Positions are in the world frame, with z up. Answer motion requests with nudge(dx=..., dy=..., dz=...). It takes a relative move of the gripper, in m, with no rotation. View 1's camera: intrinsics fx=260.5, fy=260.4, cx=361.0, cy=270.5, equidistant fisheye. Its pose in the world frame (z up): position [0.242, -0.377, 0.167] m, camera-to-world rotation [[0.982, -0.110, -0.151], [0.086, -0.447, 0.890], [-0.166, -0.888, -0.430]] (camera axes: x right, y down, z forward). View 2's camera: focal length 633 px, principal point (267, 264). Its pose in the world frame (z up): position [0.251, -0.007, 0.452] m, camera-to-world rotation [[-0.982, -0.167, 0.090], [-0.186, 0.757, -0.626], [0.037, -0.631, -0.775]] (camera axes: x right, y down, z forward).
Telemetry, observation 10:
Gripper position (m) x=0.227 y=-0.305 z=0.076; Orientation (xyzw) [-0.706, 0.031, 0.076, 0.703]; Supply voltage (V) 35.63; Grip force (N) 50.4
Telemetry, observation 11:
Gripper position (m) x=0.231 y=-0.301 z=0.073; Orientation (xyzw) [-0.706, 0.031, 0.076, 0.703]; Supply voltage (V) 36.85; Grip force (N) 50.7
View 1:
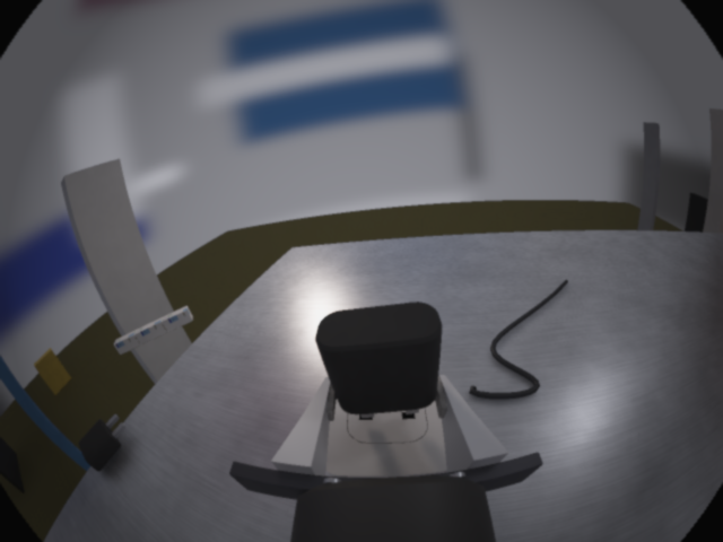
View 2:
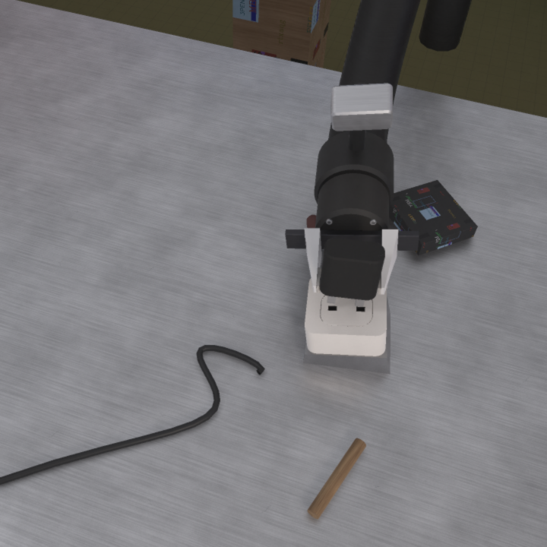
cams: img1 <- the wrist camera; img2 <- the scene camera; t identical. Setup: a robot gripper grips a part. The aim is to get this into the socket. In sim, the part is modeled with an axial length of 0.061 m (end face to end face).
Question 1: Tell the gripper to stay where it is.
nudge(dx=0.000, dy=0.000, dz=0.000)

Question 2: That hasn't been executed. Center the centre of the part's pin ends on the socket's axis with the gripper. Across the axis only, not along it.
nudge(dx=-0.001, dy=0.001, dz=0.000)
